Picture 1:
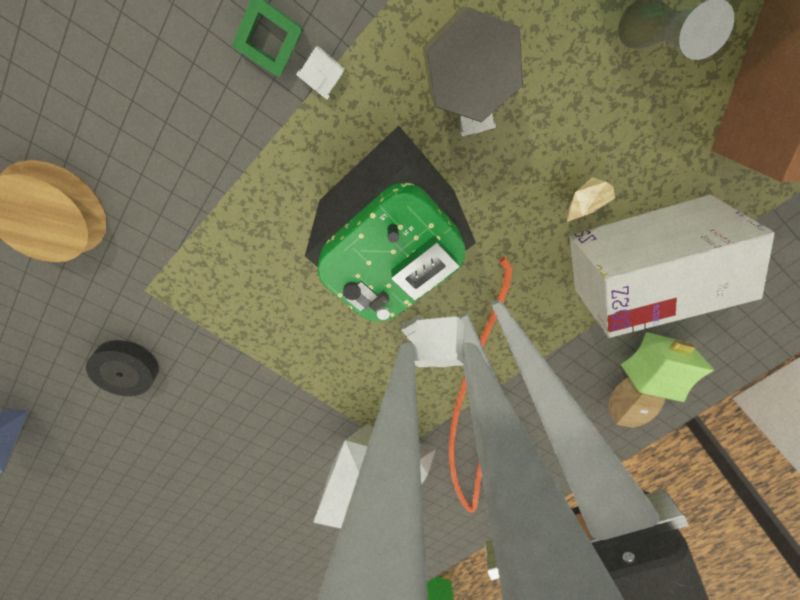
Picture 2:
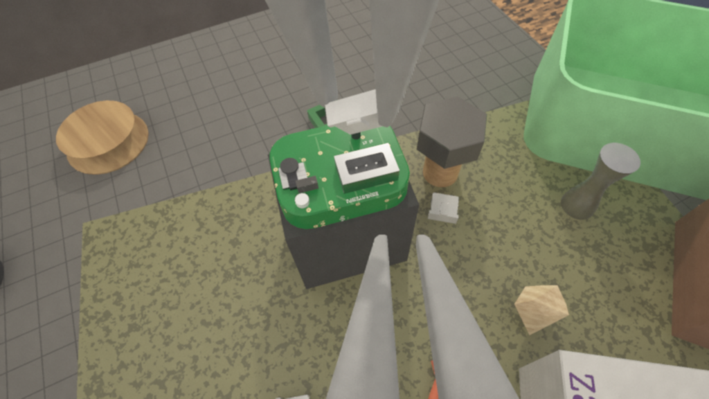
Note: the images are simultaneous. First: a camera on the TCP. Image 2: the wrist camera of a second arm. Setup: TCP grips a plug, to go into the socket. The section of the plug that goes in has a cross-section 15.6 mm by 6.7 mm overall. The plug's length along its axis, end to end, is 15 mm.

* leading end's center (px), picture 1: (440, 321)
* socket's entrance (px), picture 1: (425, 272)
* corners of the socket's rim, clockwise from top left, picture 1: (403, 278), (435, 254), (447, 266), (415, 290)
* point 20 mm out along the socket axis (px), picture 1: (430, 301)
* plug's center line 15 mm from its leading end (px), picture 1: (437, 363)
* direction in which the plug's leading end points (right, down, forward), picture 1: [0.11, -0.91, 0.39]
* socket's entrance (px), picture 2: (366, 163)
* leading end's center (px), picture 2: (369, 120)
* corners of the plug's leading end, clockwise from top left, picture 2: (346, 116), (389, 104), (392, 124), (349, 134)
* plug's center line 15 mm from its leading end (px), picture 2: (351, 108)
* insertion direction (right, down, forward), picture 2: [0.02, 0.52, 0.85]
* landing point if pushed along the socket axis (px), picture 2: (369, 169)
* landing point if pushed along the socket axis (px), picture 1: (431, 277)
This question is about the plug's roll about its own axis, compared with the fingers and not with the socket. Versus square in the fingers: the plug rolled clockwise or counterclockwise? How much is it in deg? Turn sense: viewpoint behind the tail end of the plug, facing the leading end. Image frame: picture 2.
counterclockwise, 30°
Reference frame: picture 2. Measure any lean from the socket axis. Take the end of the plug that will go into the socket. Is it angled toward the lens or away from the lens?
Away from the lens
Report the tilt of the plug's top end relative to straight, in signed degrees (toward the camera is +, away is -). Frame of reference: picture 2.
+27°
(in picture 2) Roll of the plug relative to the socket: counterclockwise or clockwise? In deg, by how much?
clockwise, 13°
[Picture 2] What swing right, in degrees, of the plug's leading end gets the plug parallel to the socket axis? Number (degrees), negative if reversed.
-21
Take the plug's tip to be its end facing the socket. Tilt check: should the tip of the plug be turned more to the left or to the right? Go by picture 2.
left
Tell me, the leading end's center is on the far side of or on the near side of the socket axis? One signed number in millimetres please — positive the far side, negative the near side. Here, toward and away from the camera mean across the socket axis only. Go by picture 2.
-3
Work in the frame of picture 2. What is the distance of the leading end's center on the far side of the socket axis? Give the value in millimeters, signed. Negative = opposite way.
-3
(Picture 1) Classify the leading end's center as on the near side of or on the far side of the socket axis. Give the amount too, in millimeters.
far side, 3 mm
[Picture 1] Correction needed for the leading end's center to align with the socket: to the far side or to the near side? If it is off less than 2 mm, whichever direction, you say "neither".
near side
